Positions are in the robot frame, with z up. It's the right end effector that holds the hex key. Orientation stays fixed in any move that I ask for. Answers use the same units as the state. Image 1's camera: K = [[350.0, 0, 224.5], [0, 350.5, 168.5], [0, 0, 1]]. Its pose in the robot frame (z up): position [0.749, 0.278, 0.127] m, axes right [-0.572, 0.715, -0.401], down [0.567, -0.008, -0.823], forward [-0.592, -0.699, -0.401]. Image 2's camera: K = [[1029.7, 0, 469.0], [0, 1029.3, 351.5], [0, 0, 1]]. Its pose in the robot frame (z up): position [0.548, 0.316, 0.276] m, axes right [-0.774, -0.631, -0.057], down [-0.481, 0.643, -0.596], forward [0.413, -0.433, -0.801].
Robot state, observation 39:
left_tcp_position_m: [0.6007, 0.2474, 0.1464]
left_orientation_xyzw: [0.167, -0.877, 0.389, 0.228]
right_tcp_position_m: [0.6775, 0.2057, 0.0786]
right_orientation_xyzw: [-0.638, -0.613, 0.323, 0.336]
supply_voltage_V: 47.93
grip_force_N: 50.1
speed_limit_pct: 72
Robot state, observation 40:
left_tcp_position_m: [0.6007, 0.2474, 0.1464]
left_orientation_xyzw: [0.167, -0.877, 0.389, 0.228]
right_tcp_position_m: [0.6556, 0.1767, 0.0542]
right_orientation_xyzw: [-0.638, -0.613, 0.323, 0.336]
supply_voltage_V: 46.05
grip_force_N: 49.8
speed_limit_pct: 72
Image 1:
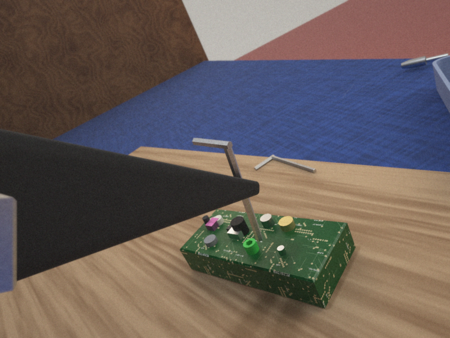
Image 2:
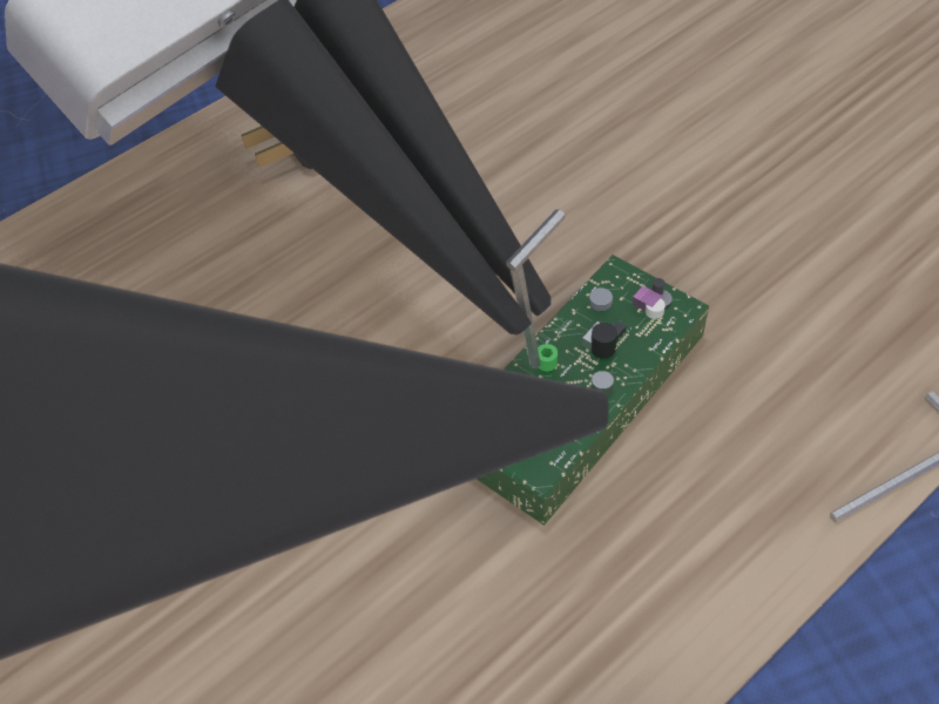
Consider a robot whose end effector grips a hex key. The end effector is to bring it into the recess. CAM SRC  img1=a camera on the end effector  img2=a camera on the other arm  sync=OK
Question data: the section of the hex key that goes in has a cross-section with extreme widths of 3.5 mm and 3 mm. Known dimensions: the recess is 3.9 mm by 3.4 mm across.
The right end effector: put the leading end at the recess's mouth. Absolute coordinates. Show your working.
Now at [0.6556, 0.1767, 0.0542]
Move by [0.0010, -0.0072, -0.0026]
x: 0.6556 + 0.0010 = 0.6566
y: 0.1767 - 0.0072 = 0.1695
z: 0.0542 - 0.0026 = 0.0516
Final answer: [0.6566, 0.1695, 0.0516]
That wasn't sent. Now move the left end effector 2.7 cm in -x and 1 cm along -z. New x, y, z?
[0.5737, 0.2474, 0.1364]
